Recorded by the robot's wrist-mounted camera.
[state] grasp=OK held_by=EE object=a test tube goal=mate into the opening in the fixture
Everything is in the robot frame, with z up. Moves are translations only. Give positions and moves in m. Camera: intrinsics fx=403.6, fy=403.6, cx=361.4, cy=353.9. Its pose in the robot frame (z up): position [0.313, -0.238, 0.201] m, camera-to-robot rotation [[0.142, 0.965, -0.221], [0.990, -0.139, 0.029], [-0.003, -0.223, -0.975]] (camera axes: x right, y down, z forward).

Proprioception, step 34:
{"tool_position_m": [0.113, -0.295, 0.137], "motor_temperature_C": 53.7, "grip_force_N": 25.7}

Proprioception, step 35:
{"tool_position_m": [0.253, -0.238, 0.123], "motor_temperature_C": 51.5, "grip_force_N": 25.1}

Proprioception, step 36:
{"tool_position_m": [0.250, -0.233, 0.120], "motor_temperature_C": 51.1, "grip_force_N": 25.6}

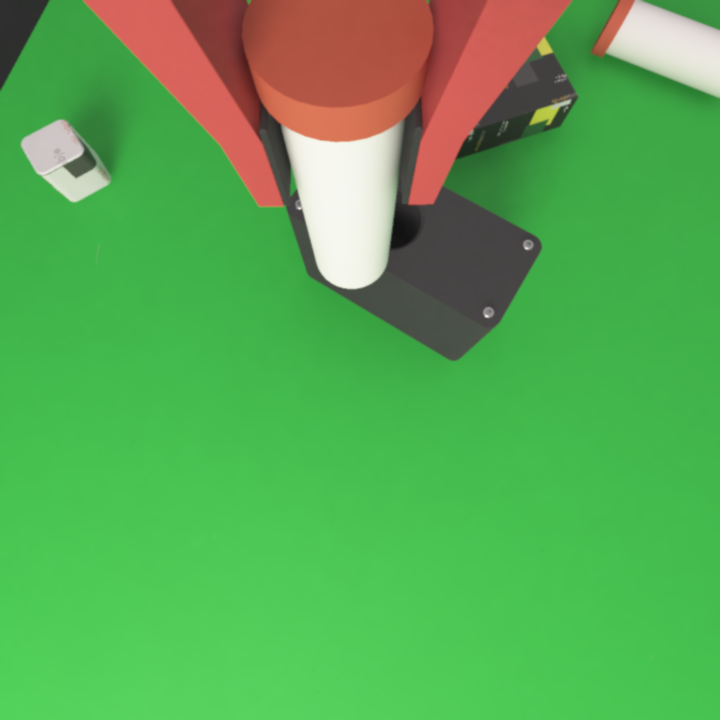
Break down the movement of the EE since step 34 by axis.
[0.137, 0.062, -0.017]
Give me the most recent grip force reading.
25.6 N
